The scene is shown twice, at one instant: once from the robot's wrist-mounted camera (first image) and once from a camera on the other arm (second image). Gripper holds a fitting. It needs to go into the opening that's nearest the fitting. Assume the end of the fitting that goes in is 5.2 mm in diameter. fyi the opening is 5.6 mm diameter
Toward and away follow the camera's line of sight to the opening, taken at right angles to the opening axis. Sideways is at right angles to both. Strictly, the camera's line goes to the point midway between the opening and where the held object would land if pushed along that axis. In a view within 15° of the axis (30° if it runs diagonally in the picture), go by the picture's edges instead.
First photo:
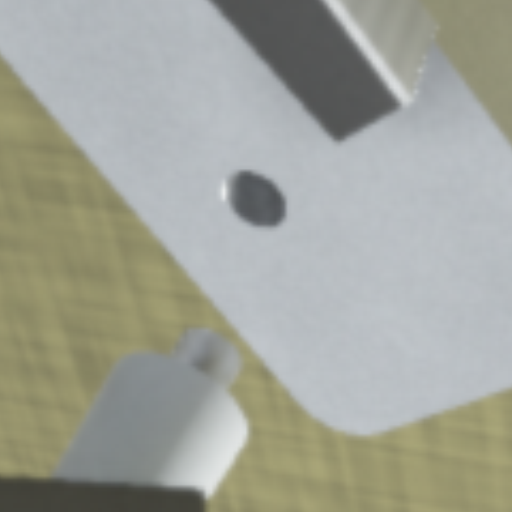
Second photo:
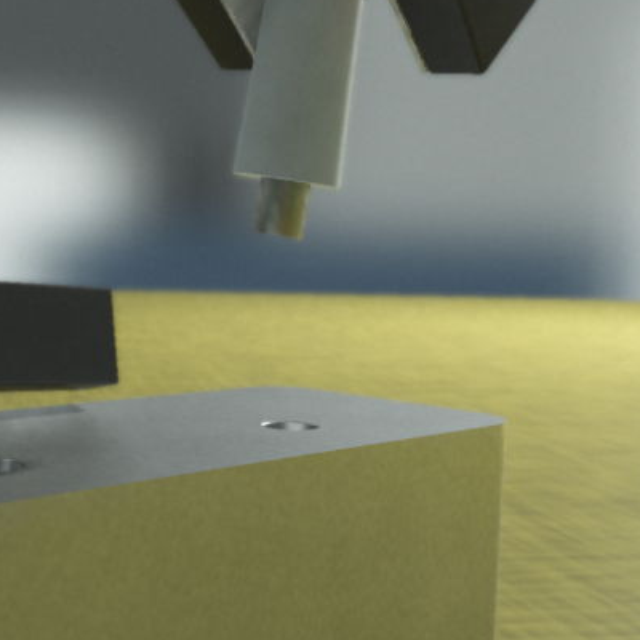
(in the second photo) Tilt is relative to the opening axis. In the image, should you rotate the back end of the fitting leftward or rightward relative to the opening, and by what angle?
Leftward, 7°
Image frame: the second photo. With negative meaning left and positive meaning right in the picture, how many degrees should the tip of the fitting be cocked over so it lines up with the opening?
7°
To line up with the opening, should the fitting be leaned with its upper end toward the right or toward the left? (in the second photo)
Its upper end should be leaned toward the left.
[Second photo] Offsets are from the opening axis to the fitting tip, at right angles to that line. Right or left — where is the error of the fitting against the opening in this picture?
Left
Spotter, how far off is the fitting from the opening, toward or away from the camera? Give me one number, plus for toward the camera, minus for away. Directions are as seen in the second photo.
-5 mm
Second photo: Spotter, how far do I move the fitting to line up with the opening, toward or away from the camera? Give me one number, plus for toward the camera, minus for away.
+5 mm
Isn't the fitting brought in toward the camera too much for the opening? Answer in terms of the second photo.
No
